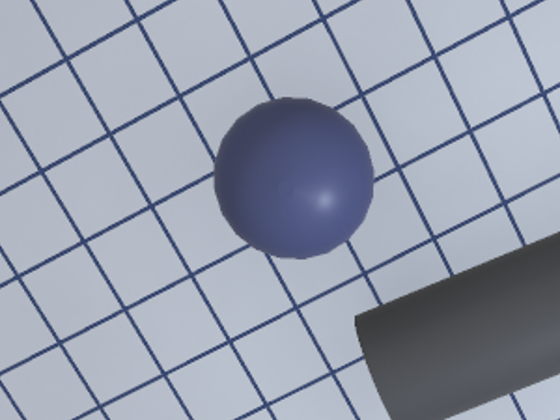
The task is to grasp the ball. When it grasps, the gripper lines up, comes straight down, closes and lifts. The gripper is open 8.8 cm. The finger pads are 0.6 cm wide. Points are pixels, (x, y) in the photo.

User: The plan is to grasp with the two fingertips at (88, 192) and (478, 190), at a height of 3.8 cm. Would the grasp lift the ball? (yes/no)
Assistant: no
